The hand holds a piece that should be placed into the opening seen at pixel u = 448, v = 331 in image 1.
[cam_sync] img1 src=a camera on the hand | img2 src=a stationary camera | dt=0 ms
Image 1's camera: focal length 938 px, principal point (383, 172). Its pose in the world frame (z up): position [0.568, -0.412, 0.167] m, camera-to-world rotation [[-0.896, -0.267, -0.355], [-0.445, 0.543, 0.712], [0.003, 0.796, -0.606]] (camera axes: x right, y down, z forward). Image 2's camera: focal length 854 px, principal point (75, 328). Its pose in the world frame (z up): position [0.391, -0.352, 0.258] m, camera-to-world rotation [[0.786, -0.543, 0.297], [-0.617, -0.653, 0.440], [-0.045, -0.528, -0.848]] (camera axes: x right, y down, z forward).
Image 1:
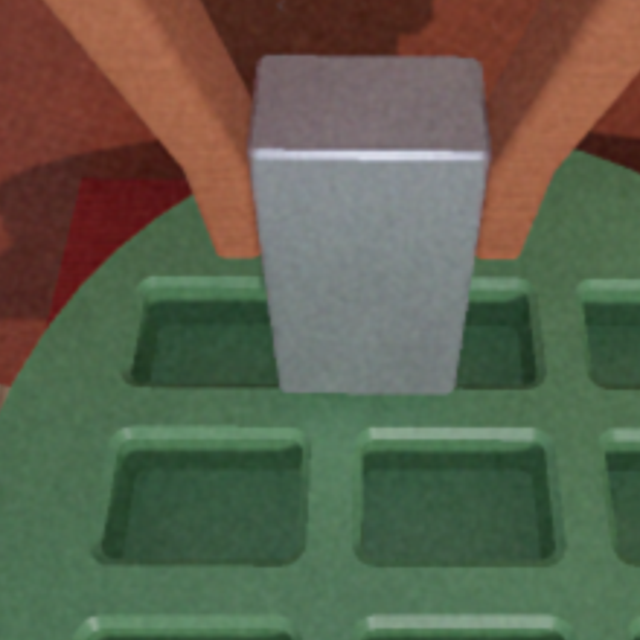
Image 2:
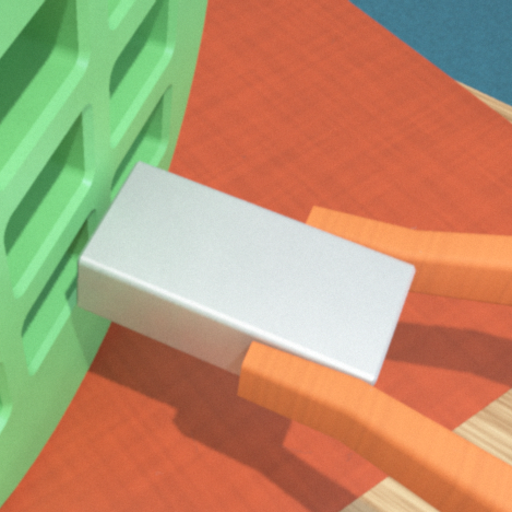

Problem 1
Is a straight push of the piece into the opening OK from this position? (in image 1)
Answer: Not yet. Swing the piece's tail end 4 deg to the near side, pivoting on its leading end. Shift the piece 18.7 mm right and 8.5 mm to the far side. Then slide it straight in.
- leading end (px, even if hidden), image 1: (367, 347)
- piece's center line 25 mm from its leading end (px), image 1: (368, 287)
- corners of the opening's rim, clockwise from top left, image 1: (364, 284), (528, 285), (539, 381), (363, 380)
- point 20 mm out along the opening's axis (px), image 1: (455, 288)
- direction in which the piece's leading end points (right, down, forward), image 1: [-0.02, 0.65, 0.76]
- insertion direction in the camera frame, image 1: [-0.02, 0.61, 0.80]
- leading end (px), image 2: (106, 233)
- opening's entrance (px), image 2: (62, 292)
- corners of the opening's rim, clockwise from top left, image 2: (93, 211), (95, 266), (32, 373), (24, 324)
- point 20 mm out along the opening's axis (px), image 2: (128, 318)
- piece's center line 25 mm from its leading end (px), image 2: (188, 266)
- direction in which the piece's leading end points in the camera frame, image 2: [-0.90, -0.39, 0.22]
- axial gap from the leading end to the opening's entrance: 4.2 mm
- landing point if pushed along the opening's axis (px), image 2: (92, 228)
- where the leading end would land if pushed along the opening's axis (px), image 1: (367, 356)
